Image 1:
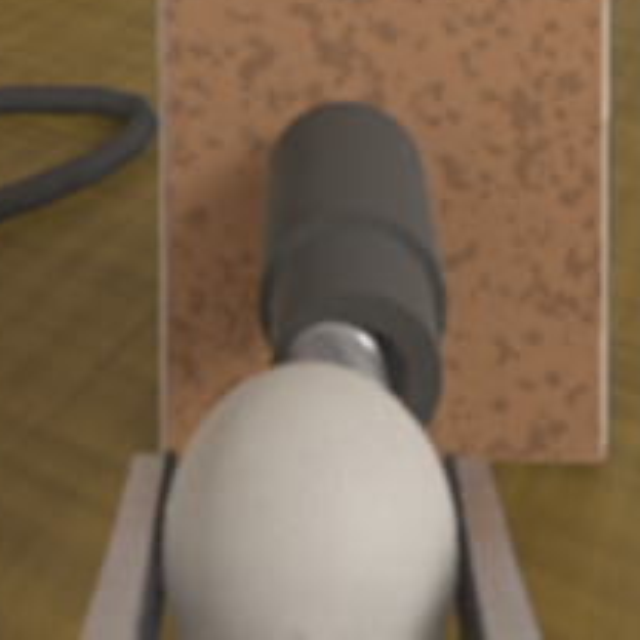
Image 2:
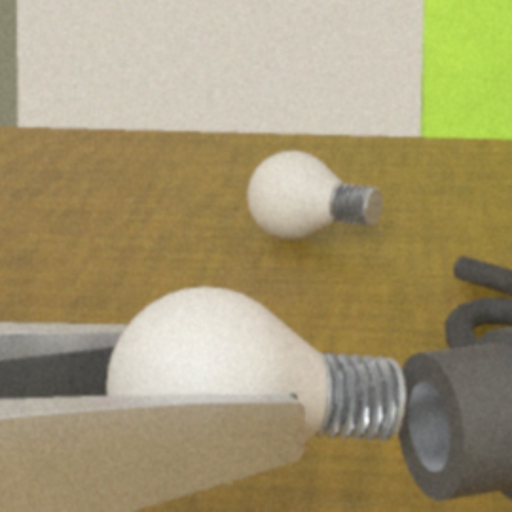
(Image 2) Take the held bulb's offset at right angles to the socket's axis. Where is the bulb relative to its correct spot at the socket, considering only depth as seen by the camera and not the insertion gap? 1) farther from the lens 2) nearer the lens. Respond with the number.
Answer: 1
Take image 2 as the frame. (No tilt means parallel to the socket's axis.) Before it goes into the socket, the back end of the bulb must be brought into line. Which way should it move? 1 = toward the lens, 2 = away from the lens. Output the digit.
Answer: 1
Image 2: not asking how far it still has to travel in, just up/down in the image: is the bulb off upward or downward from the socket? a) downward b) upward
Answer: b
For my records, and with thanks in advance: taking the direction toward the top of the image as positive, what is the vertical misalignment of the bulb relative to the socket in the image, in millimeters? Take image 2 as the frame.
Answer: +4.4 mm
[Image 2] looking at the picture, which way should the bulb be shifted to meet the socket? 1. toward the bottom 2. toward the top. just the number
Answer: 1
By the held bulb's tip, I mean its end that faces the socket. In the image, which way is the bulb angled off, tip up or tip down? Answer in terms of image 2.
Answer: Tip down
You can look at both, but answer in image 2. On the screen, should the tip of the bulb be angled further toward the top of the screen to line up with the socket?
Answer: Yes
